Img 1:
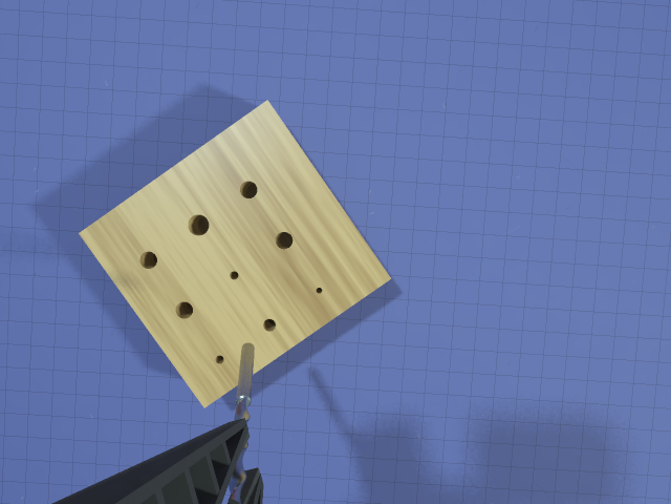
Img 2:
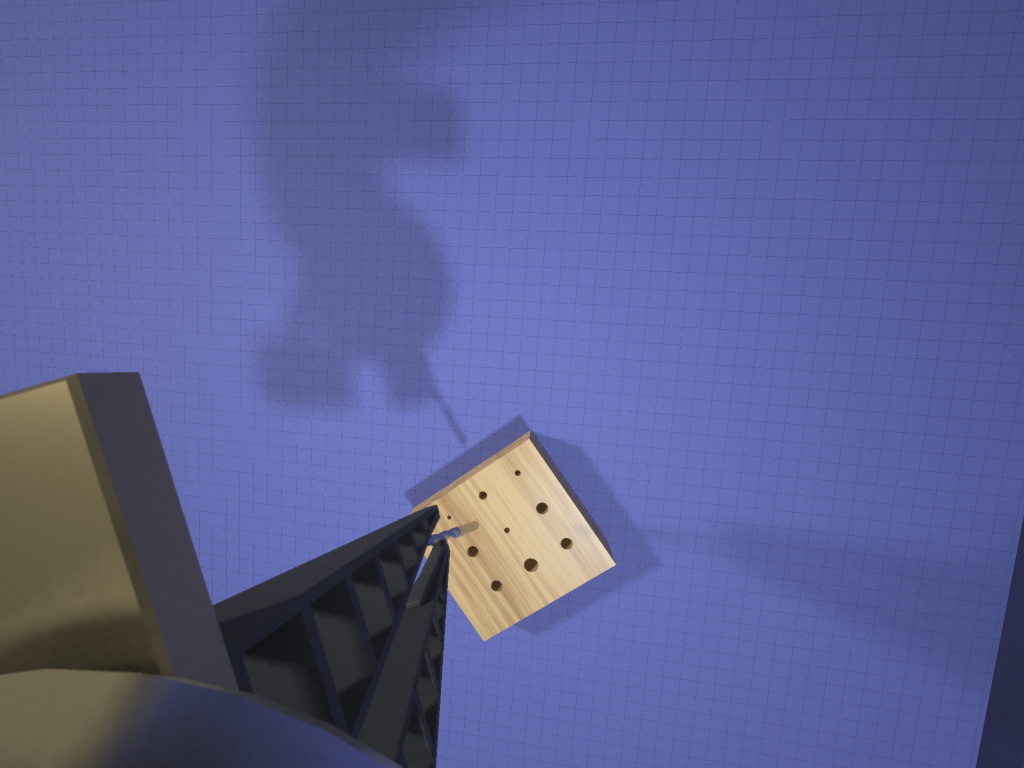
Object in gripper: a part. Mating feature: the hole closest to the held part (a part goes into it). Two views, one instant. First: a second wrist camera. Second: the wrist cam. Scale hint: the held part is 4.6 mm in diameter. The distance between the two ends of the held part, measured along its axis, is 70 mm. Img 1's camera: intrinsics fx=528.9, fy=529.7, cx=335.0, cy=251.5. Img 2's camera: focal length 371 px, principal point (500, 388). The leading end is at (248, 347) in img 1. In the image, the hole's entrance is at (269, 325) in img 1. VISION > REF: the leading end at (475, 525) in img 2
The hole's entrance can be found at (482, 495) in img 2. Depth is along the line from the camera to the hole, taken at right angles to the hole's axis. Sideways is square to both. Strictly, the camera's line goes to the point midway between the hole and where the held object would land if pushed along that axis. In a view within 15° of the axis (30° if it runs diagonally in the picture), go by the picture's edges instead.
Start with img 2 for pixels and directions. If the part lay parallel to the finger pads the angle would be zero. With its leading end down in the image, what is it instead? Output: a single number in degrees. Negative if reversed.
19.9

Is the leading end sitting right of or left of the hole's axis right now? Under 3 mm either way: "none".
none

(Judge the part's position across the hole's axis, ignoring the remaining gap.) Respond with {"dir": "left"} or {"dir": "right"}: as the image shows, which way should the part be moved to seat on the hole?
{"dir": "left"}

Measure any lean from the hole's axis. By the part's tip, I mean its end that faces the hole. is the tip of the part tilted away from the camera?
yes

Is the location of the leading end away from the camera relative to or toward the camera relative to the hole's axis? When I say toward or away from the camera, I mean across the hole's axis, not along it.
Toward

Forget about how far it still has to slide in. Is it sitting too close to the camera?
Yes

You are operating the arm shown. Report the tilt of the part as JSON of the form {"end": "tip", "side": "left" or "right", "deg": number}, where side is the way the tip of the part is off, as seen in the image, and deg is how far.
{"end": "tip", "side": "right", "deg": 12.5}

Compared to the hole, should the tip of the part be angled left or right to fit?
Left.

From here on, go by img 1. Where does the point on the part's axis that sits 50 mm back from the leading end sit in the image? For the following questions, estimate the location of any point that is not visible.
(240, 446)

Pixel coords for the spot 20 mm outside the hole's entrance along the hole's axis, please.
(263, 334)

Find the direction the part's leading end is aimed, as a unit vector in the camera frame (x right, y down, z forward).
[-0.11, -0.37, 0.92]

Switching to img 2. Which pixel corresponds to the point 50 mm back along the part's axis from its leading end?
(440, 538)

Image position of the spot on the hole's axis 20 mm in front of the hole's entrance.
(477, 508)

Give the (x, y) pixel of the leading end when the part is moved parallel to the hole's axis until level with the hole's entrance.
(487, 495)

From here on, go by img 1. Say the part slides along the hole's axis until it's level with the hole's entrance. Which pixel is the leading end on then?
(263, 325)
